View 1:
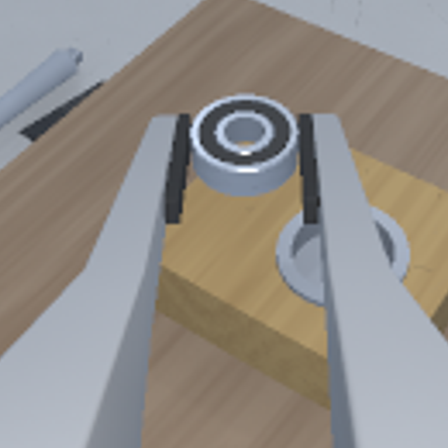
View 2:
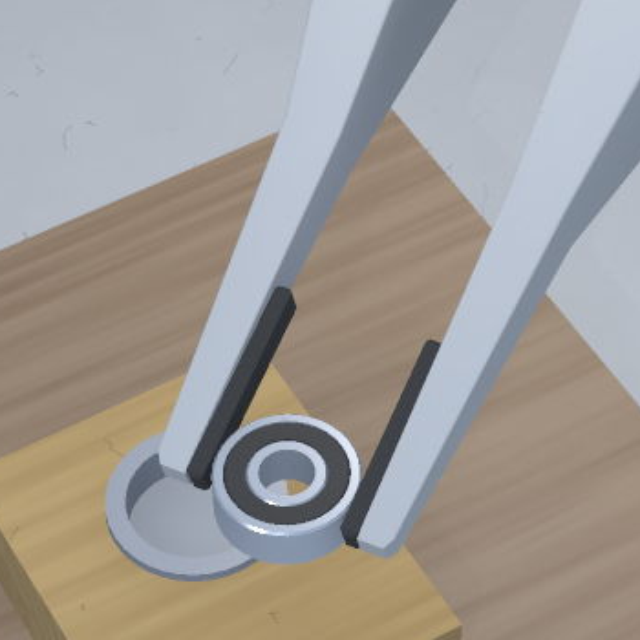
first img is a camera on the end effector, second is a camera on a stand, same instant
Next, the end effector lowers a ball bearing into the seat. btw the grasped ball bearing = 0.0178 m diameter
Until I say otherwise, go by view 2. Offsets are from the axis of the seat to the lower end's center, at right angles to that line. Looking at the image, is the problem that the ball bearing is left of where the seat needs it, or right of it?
It's right of it.
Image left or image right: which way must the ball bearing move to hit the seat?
Image left
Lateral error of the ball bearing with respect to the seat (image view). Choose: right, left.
Right
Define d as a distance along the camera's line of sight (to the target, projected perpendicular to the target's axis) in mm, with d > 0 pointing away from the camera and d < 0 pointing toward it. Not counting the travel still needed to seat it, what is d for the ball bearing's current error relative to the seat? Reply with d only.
-14
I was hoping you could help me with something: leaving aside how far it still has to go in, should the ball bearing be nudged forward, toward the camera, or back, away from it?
back
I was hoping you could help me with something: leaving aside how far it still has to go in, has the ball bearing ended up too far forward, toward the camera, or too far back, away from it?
forward
